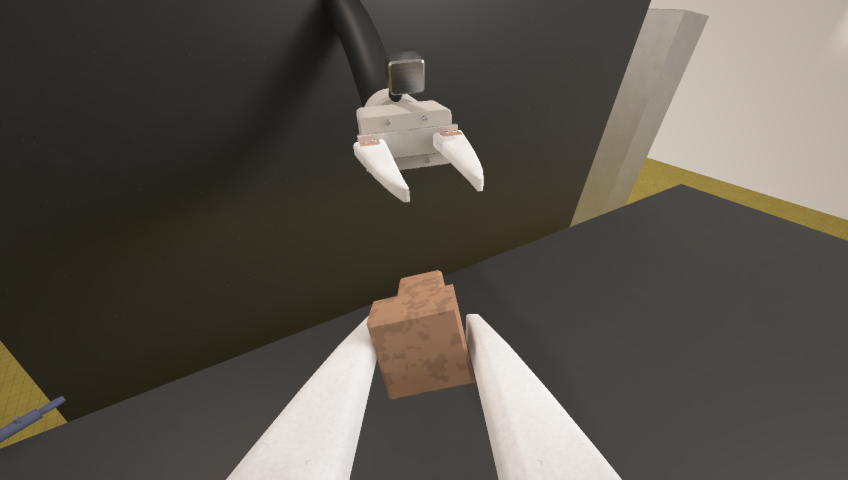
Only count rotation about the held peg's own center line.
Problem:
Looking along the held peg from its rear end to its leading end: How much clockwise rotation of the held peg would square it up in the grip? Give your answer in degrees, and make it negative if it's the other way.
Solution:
13
